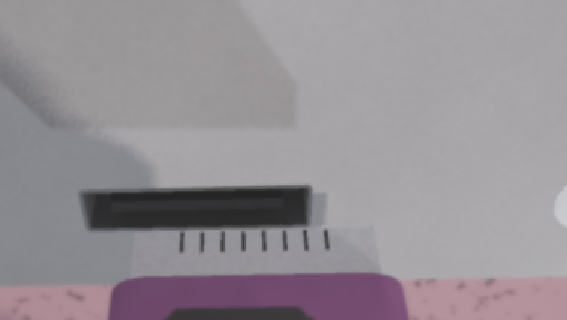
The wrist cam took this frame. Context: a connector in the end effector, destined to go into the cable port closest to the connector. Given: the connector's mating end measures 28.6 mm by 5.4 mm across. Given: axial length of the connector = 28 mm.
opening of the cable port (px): (196, 208)
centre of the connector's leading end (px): (253, 244)
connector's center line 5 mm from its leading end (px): (254, 274)
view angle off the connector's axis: 44 degrees
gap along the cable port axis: 8.5 mm
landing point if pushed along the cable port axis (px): (252, 200)

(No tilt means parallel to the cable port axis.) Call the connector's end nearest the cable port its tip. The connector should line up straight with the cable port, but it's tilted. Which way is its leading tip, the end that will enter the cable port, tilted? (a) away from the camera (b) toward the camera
b

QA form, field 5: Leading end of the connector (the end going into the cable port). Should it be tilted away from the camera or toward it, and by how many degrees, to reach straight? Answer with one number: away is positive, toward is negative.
2°

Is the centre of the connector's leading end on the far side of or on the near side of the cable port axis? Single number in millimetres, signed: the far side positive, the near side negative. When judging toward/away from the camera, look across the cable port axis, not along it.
-1.5
